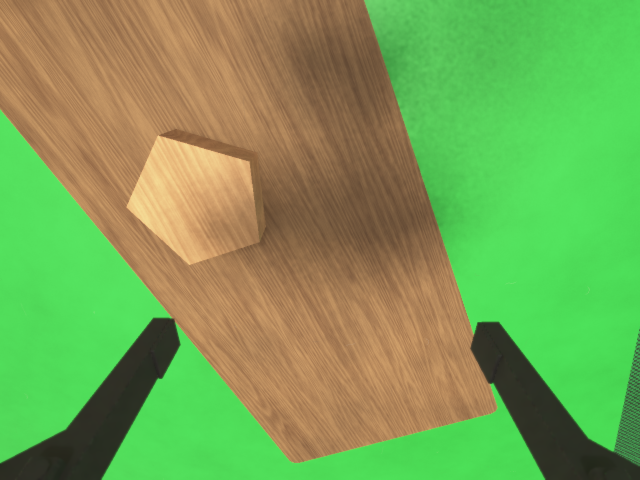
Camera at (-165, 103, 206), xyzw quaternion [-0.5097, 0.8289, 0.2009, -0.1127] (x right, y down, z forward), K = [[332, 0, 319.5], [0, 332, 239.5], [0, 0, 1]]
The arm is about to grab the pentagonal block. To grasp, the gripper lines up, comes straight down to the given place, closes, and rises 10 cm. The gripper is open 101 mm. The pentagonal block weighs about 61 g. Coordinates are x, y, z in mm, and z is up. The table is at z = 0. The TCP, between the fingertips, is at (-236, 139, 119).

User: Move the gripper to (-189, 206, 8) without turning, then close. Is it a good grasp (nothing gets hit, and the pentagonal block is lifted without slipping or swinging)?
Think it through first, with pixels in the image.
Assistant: Open fingertips: (117, 193) and (276, 194)
Their height above the table: 8 mm
Way in: clear.
The fingers overlap it by 15 mm from their tips.
Width at the pads: 76 mm
Once gripped, the pads press on it head-on.
Weight: about 61 g
Center of mass: (203, 198), 5 mm horizontally from the middle of where it's gripped
The pads can hold that.
Answer: Yes
